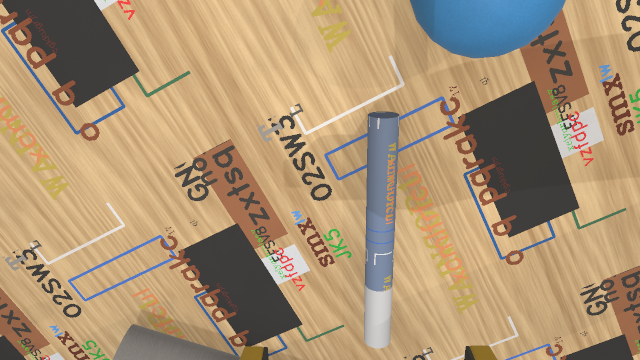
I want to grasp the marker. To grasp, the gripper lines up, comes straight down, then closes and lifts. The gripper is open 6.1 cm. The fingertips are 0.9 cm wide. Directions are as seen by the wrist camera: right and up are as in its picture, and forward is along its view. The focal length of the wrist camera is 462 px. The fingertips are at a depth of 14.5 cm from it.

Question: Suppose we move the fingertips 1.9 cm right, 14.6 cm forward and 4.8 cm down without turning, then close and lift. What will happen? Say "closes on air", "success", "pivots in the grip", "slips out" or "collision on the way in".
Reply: closes on air

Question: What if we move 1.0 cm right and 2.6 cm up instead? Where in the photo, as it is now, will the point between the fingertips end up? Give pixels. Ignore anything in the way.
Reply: (397, 273)

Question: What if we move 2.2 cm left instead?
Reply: (295, 357)

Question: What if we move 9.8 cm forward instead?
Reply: (347, 285)

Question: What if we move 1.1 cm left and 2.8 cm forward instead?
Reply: (329, 328)

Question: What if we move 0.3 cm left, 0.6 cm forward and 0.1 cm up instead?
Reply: (356, 349)

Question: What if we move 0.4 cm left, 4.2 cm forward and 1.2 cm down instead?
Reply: (345, 346)
